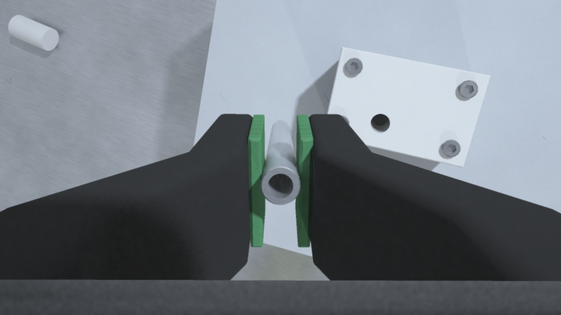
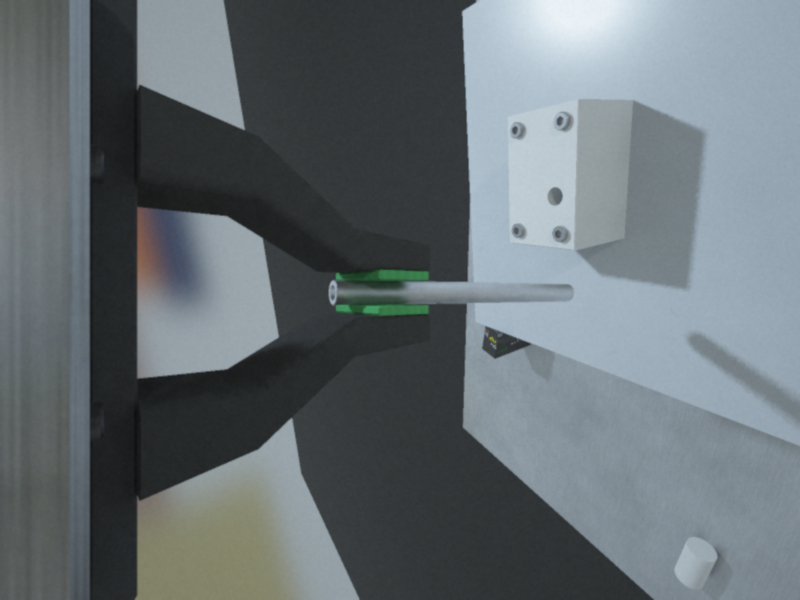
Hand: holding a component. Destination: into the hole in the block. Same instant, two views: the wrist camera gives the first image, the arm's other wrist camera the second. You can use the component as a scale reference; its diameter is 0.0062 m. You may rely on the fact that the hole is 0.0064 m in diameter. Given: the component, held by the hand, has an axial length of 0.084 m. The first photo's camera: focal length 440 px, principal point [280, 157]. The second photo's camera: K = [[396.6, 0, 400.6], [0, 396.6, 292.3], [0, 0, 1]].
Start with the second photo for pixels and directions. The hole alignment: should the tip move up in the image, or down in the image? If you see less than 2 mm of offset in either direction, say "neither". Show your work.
Tip at [566, 292], hole at [554, 196]
Gap along the axis ≈ 4.3 mm
Pushed straight in, it lands at [574, 290]
Its miss has a component of 95.7 px down in the image
Scale that way ≈ 2.88 px/mm
Offset = 95.7 / 2.88 = 33.2 mm
So: up

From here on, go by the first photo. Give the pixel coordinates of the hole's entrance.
[380, 123]

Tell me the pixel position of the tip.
[280, 129]

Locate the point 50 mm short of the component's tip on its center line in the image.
[280, 152]

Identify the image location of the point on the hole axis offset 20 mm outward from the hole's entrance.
[380, 130]

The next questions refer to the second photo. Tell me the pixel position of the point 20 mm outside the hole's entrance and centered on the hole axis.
[512, 202]

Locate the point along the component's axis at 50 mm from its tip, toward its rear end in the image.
[446, 292]

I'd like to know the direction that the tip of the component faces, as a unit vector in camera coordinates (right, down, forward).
[0.88, 0.00, 0.47]

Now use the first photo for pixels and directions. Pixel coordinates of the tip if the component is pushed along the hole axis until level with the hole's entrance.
[283, 127]

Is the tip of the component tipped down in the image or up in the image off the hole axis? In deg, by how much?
0 degrees

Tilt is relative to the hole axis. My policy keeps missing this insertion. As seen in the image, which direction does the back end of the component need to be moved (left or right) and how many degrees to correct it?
Left, 12 degrees
